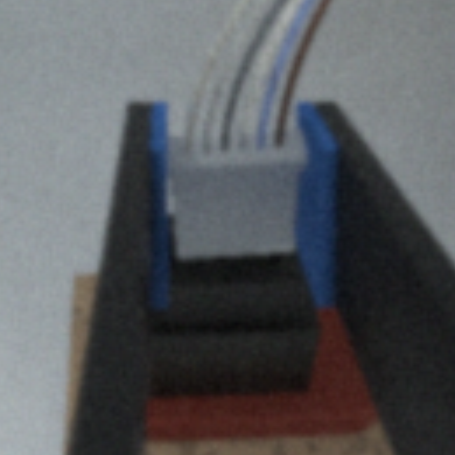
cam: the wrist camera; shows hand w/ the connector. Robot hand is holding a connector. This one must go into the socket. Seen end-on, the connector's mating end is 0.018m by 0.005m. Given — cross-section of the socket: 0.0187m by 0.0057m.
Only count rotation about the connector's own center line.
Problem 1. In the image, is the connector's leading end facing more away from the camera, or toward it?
Away

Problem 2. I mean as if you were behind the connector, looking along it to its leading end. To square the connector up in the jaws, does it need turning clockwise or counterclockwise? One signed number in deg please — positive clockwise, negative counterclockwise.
2
